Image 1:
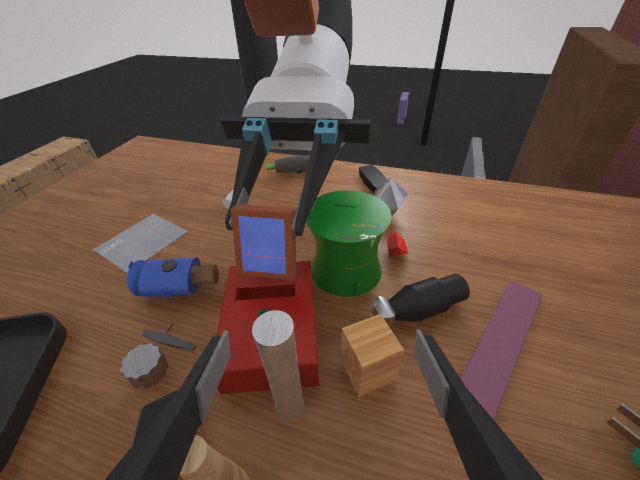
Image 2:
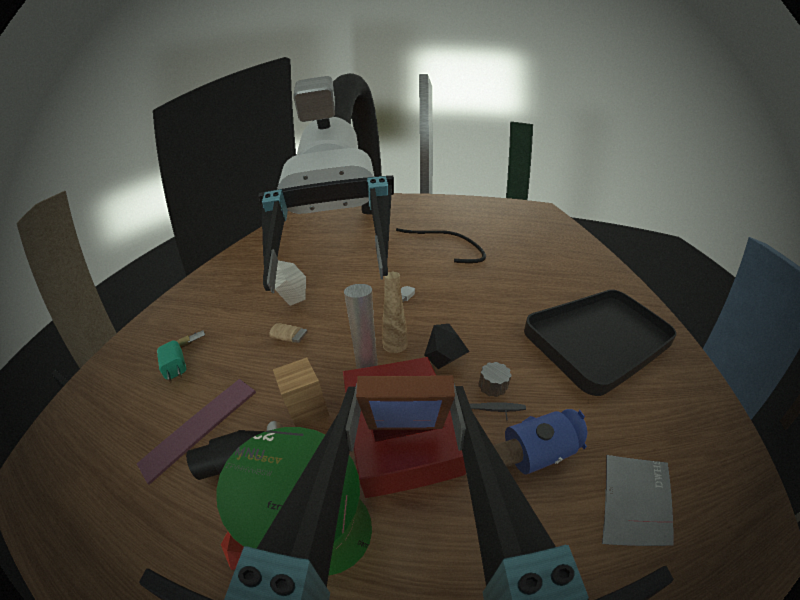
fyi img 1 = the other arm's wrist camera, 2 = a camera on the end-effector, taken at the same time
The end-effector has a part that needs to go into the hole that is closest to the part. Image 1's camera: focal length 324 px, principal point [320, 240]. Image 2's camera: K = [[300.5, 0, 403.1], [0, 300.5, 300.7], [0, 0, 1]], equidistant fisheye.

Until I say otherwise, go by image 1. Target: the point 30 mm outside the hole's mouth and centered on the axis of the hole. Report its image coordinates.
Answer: [259, 263]
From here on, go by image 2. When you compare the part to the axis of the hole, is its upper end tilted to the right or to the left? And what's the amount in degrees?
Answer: 0.5° right
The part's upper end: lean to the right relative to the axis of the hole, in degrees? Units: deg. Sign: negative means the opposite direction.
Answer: 0.5
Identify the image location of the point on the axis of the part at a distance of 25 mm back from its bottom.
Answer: [405, 407]
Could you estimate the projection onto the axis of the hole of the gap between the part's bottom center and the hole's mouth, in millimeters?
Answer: 13
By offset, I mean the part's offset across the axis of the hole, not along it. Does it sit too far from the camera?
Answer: No.
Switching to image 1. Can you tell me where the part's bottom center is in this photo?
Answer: [266, 274]
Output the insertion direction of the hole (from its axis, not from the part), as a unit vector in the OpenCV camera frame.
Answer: [0.03, 0.75, 0.66]
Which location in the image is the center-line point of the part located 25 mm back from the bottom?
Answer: [265, 243]
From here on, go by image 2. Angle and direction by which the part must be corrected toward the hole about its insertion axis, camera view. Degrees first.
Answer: 13.8° counterclockwise
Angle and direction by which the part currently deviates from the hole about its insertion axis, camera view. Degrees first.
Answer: 13.8° clockwise
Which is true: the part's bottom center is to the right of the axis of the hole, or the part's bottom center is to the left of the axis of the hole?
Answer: Left
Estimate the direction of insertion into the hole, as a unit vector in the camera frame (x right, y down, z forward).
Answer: [0.02, 0.85, 0.52]
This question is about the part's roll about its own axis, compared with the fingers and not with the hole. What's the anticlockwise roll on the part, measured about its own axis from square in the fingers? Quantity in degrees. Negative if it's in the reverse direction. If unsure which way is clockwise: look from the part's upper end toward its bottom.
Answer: 0.0
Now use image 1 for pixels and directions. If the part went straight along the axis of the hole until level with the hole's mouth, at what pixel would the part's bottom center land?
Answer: [269, 286]
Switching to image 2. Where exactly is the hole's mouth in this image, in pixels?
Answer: [407, 426]
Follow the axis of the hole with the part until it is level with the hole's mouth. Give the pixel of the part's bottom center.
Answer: [405, 433]
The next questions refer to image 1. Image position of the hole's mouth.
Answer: [265, 291]
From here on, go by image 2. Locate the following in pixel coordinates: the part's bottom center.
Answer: [405, 421]
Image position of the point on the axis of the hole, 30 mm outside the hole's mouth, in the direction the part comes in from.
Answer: [407, 395]
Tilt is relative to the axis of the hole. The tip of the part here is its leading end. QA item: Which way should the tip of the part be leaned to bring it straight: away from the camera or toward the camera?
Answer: The tip should be leaned 18.4° toward the camera.
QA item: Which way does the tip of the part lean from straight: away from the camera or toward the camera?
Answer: The tip leans 18.4° away from the camera.
